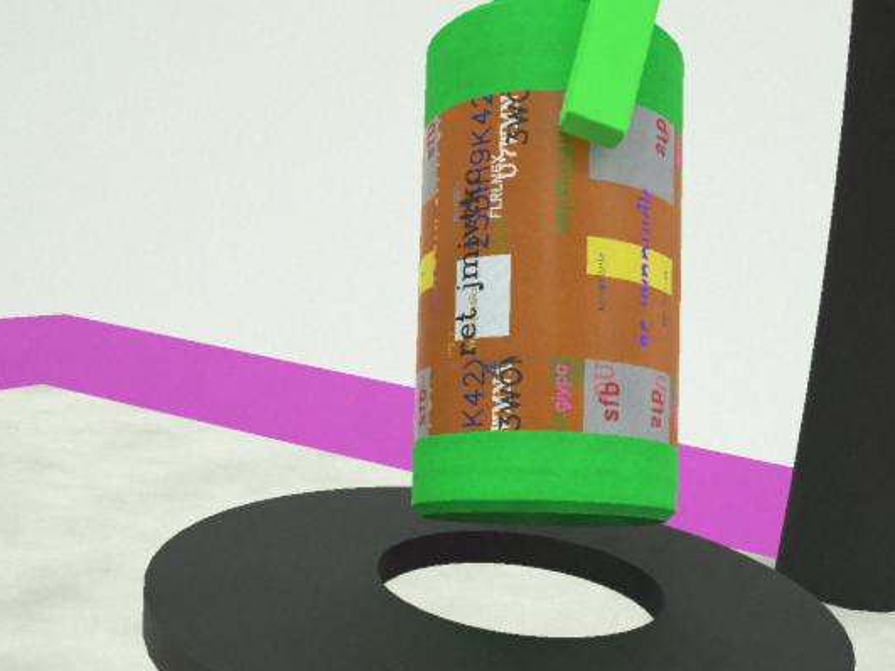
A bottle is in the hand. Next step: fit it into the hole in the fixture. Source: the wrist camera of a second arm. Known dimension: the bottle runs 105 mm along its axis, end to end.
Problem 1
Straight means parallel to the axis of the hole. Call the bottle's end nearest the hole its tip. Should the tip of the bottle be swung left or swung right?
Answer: It should be swung left.

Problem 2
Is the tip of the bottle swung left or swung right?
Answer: It's swung right.

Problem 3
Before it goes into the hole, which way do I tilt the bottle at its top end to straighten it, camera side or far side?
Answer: Camera side

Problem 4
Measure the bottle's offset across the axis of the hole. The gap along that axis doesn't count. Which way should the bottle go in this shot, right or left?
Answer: It should go left.

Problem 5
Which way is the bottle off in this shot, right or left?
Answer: It's off to the right.

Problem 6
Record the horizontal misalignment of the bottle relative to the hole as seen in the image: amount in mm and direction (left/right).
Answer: 3 mm right

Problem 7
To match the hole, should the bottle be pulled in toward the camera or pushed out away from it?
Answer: Pulled in
